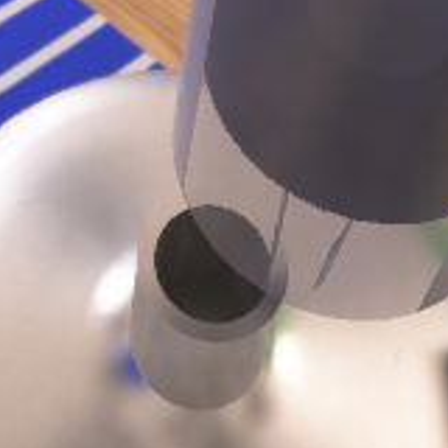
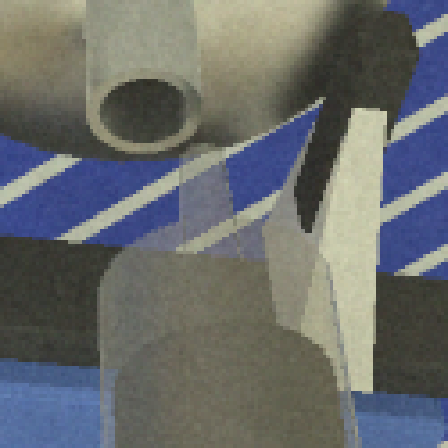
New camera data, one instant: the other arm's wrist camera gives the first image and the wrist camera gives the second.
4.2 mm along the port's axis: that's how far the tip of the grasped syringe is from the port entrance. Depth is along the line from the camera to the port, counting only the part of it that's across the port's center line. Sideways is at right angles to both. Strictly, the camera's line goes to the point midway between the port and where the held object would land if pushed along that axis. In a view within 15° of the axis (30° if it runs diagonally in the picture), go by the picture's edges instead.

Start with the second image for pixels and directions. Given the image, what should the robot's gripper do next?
Shift the grasped syringe 5.4 mm left and 3.1 mm to the near side. Then guide it straight in.

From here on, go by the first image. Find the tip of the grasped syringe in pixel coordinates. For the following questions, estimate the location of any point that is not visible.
(299,260)

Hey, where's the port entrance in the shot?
(212,262)

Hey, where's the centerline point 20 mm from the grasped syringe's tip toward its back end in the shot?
(343,128)

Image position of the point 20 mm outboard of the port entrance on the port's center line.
(238,138)

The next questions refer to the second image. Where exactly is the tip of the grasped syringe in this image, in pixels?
(202,159)

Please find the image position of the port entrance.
(144,111)

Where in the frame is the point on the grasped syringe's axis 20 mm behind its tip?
(217,318)

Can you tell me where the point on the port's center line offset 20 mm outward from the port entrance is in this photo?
(152,265)

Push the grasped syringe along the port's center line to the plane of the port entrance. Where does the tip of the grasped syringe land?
(199,130)

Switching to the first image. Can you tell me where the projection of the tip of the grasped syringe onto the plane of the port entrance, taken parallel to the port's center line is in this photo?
(292,282)
